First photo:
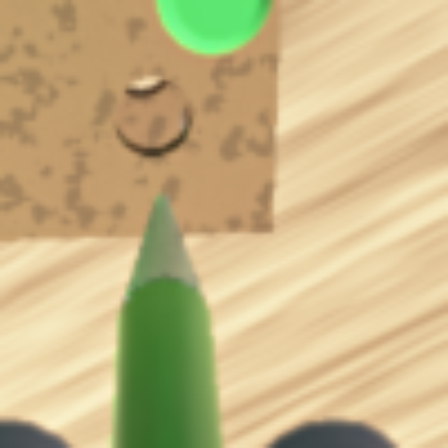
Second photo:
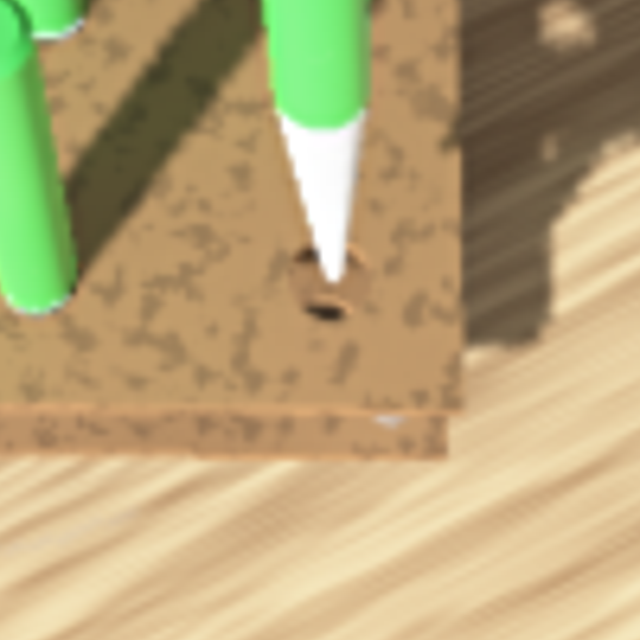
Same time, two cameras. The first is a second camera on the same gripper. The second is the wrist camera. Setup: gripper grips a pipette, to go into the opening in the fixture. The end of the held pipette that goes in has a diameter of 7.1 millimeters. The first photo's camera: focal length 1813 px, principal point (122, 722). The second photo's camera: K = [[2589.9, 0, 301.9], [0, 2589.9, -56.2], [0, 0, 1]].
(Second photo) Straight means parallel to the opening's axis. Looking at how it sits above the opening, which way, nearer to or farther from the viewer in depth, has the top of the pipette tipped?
Away from the viewer
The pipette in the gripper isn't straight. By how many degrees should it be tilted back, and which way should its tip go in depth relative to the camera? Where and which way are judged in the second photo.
5°, tip away from the camera
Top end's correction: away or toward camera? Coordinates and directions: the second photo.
toward
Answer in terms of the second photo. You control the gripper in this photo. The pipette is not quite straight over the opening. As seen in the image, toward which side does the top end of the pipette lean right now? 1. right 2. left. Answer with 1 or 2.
2
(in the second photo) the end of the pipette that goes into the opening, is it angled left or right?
right
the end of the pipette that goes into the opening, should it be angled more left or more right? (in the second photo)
left
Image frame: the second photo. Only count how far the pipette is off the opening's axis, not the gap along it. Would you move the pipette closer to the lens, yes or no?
No
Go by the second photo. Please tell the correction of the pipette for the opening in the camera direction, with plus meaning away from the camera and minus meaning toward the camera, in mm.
+3.4 mm
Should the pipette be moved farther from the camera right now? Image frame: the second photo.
Yes
